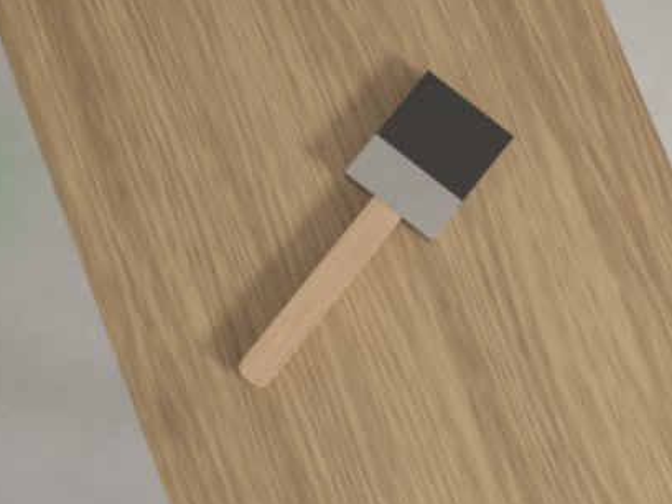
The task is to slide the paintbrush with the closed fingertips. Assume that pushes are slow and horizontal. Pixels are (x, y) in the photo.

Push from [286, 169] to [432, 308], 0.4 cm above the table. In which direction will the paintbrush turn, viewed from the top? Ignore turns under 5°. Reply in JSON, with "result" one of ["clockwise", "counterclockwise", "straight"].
{"result": "counterclockwise"}
